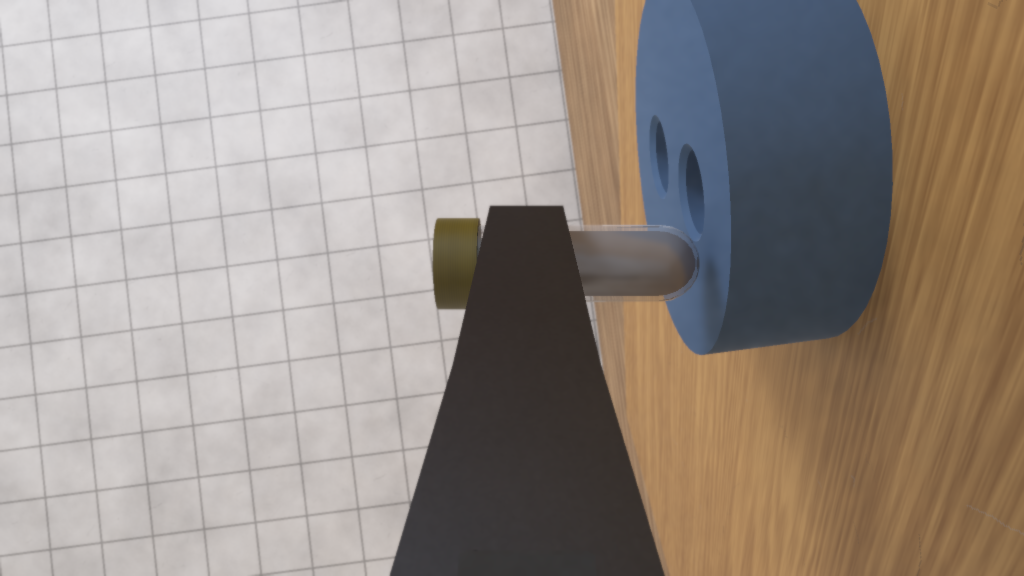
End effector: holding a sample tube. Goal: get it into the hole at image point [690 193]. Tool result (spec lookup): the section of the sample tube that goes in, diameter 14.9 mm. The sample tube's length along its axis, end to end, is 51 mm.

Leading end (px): x=698, y=263
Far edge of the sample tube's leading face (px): x=696, y=263
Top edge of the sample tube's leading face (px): x=698, y=255
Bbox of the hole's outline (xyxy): [679, 150, 702, 235]
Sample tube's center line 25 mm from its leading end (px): x=569, y=263
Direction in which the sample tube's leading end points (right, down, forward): [1.00, 0.00, -0.01]
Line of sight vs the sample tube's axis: 77 degrees
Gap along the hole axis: 2.6 mm
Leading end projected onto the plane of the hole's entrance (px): x=711, y=261
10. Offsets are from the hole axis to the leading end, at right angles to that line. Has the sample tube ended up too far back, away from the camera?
No
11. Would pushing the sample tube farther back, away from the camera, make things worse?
No
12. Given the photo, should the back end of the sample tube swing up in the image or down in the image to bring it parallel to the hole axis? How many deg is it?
7 degrees down
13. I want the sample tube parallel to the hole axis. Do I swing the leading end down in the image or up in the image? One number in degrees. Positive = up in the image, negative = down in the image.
+7
